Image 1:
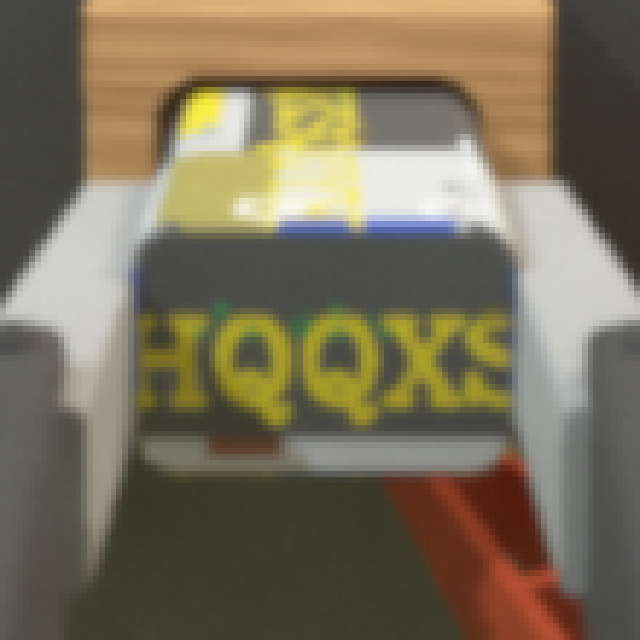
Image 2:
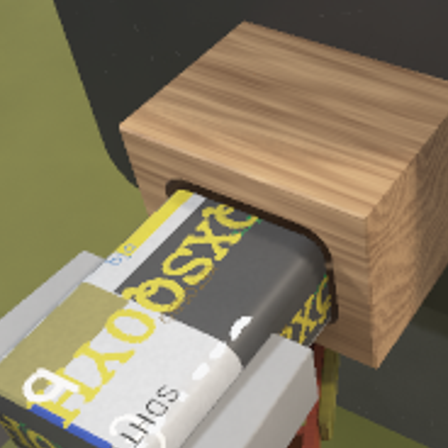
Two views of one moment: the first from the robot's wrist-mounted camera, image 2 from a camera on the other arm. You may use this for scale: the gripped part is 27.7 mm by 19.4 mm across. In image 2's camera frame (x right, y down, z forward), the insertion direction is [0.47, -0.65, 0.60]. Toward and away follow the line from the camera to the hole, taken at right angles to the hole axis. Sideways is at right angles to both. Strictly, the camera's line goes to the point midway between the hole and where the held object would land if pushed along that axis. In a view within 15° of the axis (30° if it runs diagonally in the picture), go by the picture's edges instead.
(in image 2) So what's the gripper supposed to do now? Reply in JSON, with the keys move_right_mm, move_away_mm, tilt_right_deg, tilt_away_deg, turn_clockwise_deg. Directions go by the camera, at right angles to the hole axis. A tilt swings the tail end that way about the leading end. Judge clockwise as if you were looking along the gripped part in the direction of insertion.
{"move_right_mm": -0.5, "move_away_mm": 0.4, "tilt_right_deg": 0, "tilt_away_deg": 0, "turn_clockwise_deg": 0}

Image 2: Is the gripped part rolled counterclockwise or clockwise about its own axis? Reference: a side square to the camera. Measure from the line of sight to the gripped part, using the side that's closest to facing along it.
counterclockwise
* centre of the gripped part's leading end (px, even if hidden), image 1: (325, 191)
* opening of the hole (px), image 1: (318, 192)
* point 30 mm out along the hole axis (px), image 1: (316, 302)
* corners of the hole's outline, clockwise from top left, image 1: (151, 74), (485, 75), (481, 307), (156, 306)
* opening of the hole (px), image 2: (252, 253)
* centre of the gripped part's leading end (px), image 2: (254, 255)
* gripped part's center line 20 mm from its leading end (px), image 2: (174, 346)
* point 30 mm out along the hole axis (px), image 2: (124, 396)
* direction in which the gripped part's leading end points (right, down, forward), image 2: [0.47, -0.65, 0.60]
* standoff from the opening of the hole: 0 mm
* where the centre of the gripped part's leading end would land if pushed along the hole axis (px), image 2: (255, 254)
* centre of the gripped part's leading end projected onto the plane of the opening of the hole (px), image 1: (325, 191)
